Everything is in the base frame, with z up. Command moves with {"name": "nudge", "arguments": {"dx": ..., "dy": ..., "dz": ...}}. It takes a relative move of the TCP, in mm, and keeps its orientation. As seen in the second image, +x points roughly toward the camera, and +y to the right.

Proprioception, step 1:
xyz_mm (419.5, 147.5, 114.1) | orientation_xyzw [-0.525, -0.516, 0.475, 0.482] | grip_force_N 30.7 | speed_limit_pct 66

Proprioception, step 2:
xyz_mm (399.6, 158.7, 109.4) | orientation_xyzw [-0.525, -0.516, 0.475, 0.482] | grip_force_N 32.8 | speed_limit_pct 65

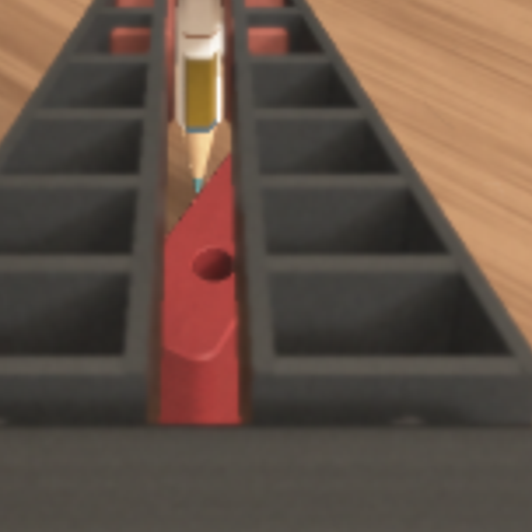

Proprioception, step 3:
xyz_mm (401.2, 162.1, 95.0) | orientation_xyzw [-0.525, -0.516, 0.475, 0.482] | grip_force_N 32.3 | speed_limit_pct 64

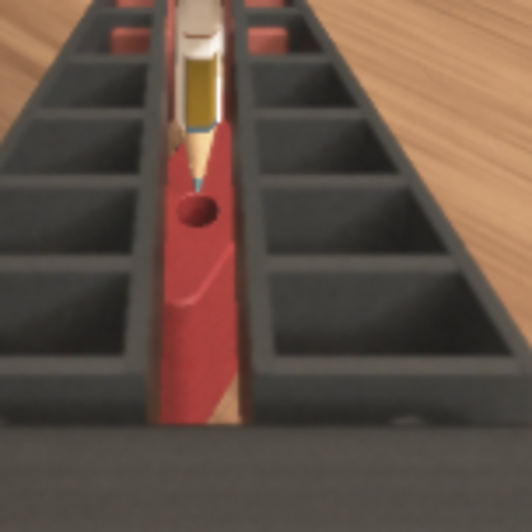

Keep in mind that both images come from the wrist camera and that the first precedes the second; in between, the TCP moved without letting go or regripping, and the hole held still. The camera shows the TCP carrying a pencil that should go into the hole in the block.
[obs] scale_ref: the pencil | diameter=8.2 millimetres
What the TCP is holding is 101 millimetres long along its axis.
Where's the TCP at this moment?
(401.2, 162.1, 95.0)
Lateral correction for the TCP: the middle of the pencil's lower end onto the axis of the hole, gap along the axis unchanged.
{"name": "nudge", "arguments": {"dx": 1.3, "dy": -0.1, "dz": 0.0}}
